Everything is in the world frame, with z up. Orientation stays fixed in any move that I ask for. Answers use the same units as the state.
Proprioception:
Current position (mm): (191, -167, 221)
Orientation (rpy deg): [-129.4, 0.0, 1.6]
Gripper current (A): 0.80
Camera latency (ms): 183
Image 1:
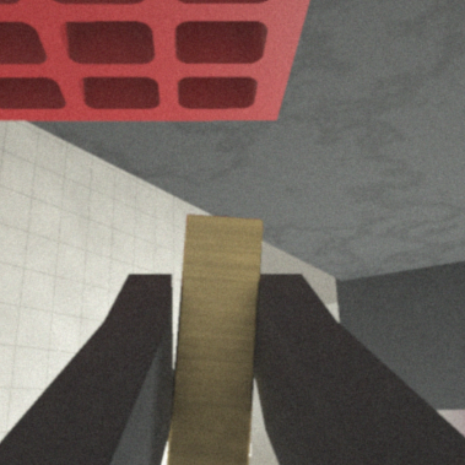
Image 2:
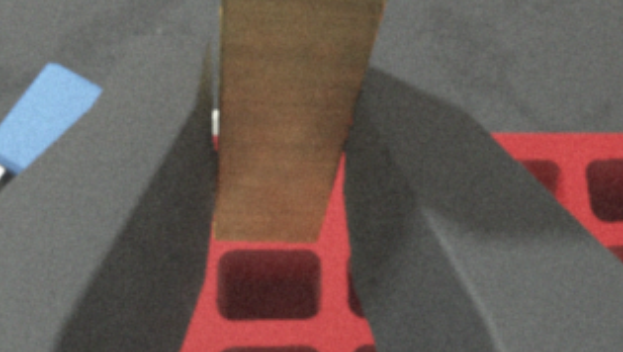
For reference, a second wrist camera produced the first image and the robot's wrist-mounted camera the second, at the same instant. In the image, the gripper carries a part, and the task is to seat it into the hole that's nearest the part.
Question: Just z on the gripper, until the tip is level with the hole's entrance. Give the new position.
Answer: (191, -167, 176)
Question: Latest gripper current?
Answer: 0.80 A
